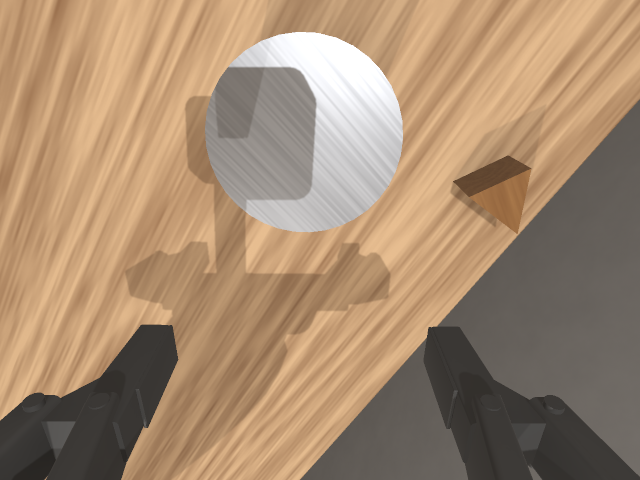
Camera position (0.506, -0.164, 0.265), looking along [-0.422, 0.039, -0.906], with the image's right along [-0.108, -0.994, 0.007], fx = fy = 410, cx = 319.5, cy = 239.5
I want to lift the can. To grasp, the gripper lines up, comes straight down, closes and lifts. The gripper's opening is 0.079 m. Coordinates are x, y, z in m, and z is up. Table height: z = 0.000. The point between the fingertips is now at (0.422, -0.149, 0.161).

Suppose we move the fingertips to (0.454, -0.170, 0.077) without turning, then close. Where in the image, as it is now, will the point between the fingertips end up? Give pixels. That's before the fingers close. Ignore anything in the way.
(343, 167)

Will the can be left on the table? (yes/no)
yes

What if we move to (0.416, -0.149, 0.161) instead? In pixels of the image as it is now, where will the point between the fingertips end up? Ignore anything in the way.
(303, 359)

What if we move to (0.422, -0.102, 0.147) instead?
(169, 329)

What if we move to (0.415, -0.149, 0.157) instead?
(304, 352)

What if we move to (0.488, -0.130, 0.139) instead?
(212, 127)

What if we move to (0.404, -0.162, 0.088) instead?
(337, 273)

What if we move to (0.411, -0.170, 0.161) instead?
(369, 365)

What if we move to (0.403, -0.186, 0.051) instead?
(375, 239)
